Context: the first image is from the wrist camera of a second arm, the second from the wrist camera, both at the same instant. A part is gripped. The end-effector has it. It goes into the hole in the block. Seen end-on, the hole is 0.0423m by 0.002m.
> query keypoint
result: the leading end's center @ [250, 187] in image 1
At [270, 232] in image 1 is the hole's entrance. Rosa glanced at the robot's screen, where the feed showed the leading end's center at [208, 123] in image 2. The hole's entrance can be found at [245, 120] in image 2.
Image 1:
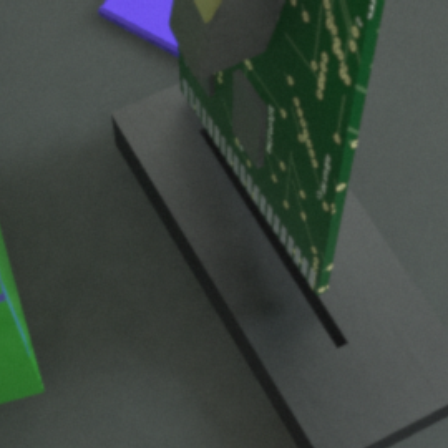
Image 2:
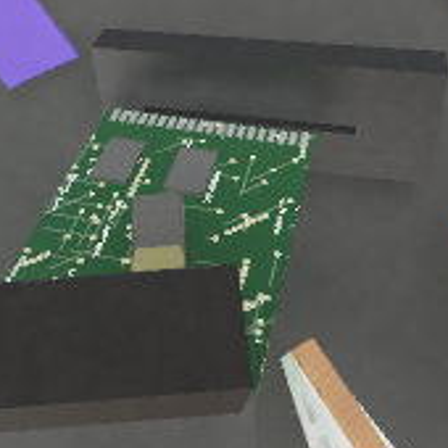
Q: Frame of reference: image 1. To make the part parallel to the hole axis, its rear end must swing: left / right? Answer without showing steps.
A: Right

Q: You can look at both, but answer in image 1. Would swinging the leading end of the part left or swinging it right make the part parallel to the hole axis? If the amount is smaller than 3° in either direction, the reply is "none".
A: none

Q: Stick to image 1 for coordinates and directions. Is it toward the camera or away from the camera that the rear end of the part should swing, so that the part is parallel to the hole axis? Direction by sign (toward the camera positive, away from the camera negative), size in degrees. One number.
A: +2

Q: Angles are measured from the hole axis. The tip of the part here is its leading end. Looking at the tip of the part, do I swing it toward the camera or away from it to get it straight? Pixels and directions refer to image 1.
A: Away

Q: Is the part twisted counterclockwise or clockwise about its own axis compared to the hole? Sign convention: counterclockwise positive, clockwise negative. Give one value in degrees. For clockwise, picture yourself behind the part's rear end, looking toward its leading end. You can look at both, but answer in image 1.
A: 0

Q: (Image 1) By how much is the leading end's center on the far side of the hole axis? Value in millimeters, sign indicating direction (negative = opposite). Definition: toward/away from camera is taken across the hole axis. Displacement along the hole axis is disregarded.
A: +5.9

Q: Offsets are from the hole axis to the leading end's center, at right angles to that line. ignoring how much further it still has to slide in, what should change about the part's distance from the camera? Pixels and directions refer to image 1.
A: make it closer

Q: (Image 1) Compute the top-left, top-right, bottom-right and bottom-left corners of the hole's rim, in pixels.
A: [198, 130], [209, 125], [348, 343], [337, 348]

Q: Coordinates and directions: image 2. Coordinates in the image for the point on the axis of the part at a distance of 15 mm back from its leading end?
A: [187, 174]

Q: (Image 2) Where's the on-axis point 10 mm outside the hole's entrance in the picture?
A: [236, 153]

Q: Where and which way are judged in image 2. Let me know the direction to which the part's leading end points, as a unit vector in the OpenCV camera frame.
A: [0.29, -0.56, 0.77]

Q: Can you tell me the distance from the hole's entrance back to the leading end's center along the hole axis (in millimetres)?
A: 2.4 mm

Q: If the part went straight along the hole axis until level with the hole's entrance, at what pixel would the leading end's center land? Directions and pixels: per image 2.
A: [211, 115]

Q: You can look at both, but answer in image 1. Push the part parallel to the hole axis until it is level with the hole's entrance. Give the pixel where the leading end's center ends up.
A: [249, 196]

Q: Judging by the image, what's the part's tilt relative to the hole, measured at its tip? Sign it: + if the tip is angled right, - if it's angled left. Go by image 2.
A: 3°

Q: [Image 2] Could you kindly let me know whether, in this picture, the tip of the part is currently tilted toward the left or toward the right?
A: The tip is tilted toward the right.

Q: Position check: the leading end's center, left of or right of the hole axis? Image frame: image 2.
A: Left

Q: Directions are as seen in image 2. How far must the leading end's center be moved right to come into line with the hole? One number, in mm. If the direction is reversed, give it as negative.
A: +6.8
